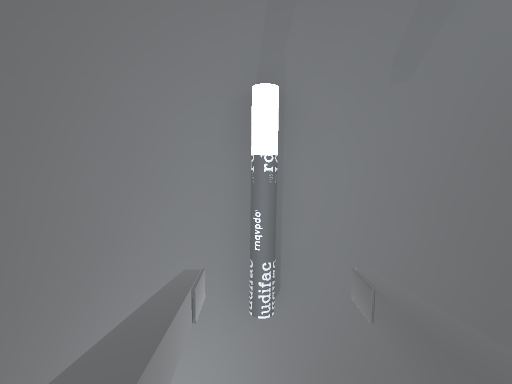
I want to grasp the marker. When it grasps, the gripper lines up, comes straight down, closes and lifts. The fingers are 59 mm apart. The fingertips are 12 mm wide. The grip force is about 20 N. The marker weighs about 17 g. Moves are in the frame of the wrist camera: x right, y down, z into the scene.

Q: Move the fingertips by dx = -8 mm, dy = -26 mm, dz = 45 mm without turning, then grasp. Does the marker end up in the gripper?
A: No
